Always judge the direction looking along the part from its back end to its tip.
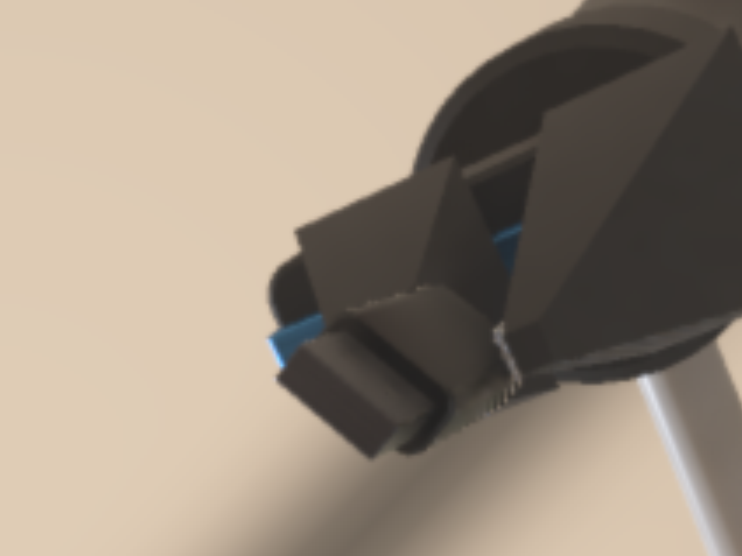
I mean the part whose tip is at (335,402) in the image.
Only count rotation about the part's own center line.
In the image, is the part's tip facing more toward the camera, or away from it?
Toward
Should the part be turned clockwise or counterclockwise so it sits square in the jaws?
Counterclockwise
